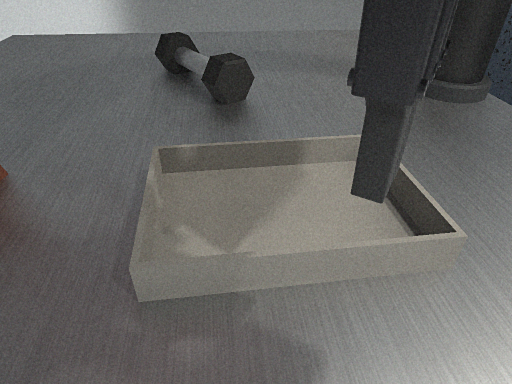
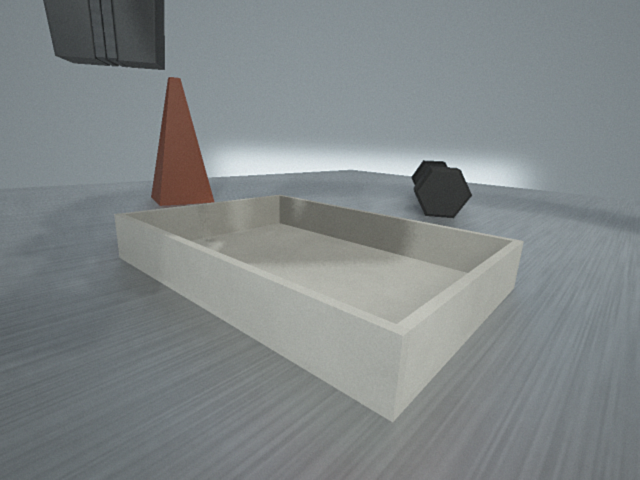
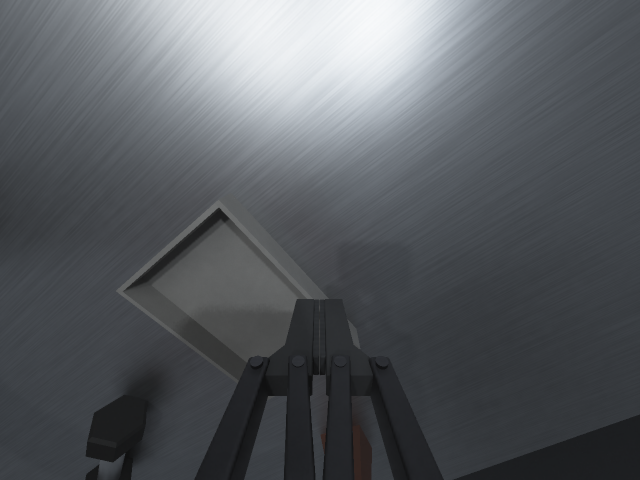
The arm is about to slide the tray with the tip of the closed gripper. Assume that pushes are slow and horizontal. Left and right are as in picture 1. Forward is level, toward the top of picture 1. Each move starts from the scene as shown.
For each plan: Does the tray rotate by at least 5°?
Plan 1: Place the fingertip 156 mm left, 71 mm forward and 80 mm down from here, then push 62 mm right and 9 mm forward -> No.
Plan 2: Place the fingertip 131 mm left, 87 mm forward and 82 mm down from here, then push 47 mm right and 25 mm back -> Yes.
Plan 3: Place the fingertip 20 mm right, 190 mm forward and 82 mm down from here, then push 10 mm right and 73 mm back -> Yes.
